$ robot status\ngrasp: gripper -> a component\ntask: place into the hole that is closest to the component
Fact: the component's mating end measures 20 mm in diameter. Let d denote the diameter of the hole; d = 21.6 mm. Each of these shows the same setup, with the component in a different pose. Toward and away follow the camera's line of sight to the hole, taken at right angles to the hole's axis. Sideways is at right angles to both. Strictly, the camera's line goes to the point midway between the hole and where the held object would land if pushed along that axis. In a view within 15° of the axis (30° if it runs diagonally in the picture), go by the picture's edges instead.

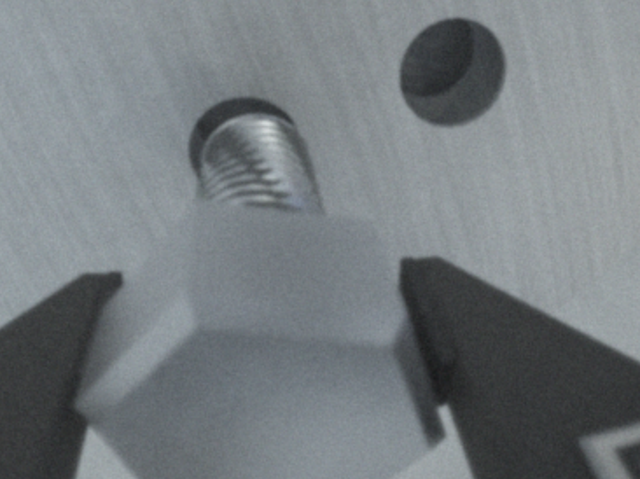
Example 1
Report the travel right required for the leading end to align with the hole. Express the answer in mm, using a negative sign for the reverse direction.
-1.9
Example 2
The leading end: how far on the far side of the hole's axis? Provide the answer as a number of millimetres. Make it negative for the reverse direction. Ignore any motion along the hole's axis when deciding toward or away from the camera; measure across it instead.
-1.4
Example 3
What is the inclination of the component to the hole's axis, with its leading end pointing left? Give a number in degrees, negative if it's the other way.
0
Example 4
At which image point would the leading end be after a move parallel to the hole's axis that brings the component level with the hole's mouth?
(255, 144)

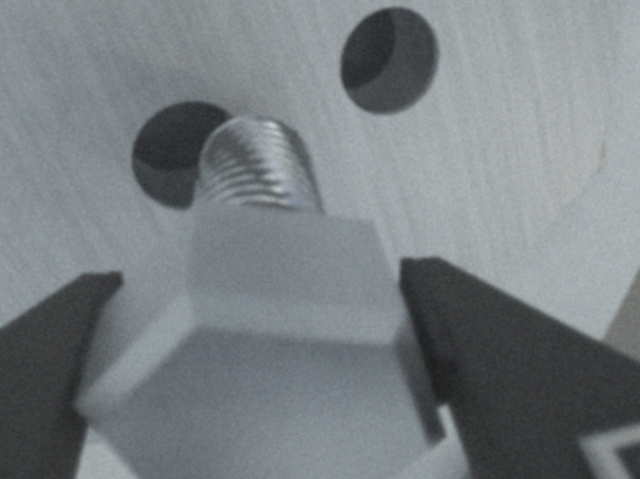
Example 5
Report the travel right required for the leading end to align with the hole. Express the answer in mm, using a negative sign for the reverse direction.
-9.4
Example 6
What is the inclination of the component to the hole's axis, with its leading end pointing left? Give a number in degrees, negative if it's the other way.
-13
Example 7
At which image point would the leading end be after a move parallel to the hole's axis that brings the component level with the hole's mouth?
(245, 150)

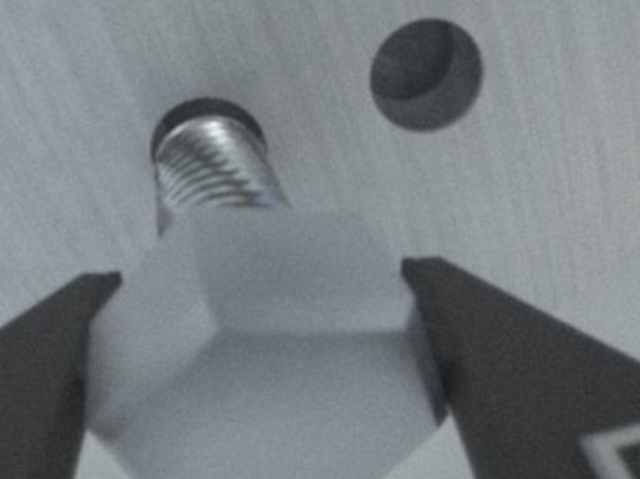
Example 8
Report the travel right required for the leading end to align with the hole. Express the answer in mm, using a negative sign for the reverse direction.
-0.6
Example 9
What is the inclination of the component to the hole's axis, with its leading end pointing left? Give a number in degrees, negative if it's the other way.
9
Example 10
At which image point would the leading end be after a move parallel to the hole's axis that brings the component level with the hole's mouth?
(211, 153)
